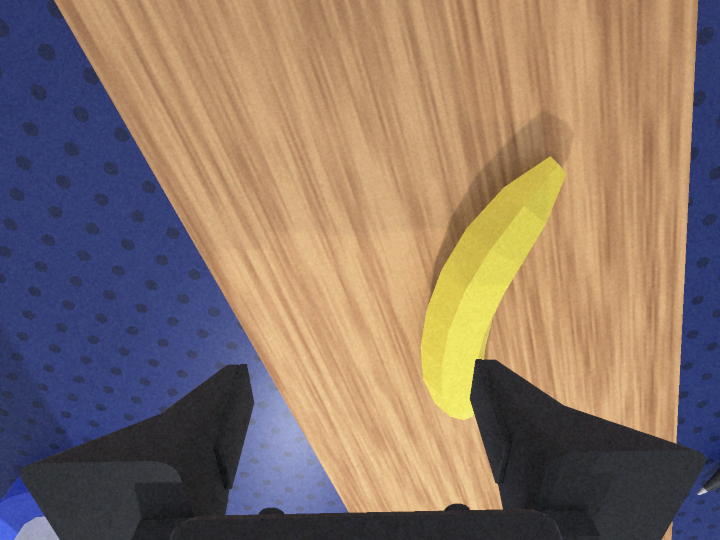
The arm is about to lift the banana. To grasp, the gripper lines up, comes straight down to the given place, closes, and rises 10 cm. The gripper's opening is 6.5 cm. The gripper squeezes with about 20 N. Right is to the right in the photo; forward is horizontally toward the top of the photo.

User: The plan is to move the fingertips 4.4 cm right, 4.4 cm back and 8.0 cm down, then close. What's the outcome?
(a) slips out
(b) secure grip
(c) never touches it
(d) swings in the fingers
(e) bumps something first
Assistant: b

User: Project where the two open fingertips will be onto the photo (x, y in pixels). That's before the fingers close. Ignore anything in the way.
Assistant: (382, 333) and (510, 330)

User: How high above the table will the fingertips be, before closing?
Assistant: 0.8 cm

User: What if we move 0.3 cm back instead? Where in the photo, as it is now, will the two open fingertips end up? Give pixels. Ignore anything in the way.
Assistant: (252, 389) and (470, 385)

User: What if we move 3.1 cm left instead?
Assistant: (145, 384) and (367, 379)
